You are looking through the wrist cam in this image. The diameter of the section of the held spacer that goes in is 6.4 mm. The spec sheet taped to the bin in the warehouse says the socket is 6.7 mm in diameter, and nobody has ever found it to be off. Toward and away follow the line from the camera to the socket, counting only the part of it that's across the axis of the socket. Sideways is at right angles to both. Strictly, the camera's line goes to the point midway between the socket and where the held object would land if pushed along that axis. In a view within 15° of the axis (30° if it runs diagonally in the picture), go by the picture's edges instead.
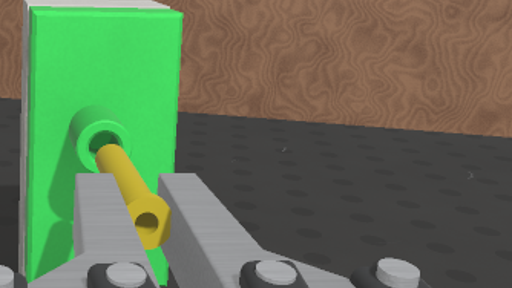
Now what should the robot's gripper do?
It's lined up and straight, so slide it straight in.
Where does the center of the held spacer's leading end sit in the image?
(110, 159)
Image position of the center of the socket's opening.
(104, 148)
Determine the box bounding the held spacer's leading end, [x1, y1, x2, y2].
[95, 144, 126, 174]
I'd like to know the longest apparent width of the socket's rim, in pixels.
31
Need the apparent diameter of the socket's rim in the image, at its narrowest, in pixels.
29
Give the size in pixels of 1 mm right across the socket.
4.7
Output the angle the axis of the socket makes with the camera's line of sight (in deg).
19.1
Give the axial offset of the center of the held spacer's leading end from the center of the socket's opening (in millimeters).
8
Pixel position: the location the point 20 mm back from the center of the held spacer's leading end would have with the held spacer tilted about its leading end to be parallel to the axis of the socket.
(130, 193)
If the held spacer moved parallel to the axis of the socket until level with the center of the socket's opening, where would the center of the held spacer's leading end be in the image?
(104, 148)
